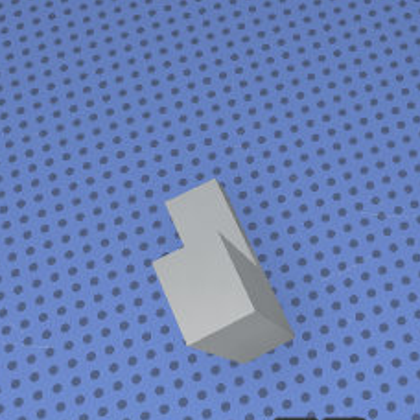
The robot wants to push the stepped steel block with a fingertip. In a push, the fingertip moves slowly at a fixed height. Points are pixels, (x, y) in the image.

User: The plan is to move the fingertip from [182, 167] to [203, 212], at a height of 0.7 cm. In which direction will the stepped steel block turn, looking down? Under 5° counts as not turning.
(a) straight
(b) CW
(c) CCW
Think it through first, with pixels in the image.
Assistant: In the image, it goes mostly down.
The center of mass is at [228, 288]. Projected to the push's height, it's at [242, 298].
The push's line passes through the center of mass.
Pushing down, through the center of mass, slides it with almost no turn.
Answer: a
